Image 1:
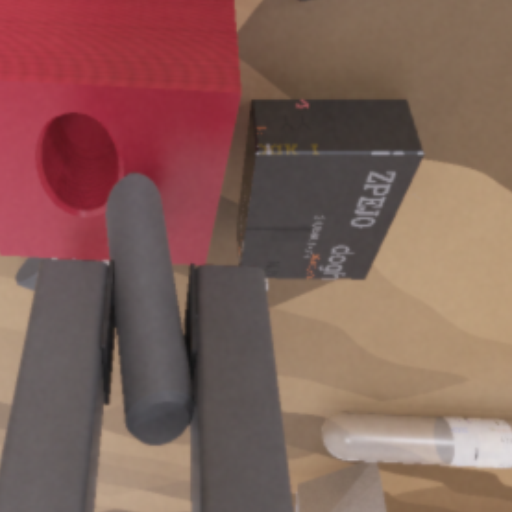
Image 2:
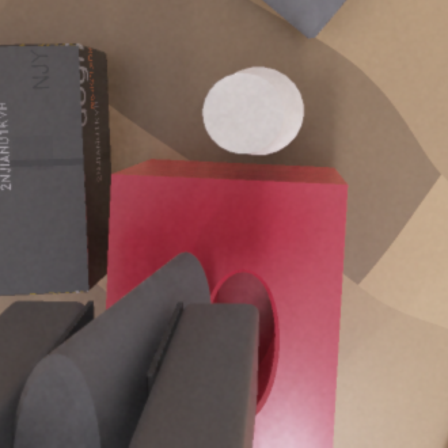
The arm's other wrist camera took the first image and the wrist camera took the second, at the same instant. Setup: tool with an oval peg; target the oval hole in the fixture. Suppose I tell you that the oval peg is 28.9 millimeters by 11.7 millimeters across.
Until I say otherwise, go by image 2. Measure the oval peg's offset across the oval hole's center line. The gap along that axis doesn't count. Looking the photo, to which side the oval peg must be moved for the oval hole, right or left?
Right
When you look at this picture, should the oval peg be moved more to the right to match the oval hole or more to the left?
right
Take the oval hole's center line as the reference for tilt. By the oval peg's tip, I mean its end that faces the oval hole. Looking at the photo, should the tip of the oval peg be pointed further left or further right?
It should be pointed further left.
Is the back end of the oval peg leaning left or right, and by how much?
Left, 9°
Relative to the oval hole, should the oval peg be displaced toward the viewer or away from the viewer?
Away from the viewer
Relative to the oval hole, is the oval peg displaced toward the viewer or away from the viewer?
Toward the viewer
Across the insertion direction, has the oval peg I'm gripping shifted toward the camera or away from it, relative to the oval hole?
It has shifted toward the camera.
